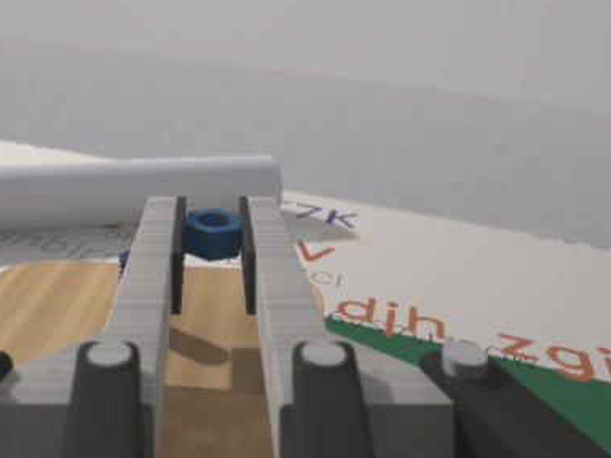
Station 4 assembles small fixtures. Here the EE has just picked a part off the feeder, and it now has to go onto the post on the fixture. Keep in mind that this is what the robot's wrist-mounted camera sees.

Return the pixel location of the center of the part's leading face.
(212, 249)

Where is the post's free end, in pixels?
(135, 255)

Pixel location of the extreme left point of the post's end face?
(118, 256)

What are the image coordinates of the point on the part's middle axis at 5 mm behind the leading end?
(213, 220)

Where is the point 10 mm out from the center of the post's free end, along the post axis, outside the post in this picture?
(134, 199)

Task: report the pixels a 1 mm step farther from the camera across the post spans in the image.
2.3

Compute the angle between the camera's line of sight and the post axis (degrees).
67

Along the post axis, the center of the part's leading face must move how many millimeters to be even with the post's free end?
2.7 mm

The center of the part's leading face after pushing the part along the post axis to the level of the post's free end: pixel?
(212, 264)

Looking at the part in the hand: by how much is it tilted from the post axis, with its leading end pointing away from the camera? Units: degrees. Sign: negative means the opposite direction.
1

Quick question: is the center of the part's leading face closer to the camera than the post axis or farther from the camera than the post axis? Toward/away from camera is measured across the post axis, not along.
closer

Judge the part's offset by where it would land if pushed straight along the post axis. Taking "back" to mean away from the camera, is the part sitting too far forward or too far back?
too far forward
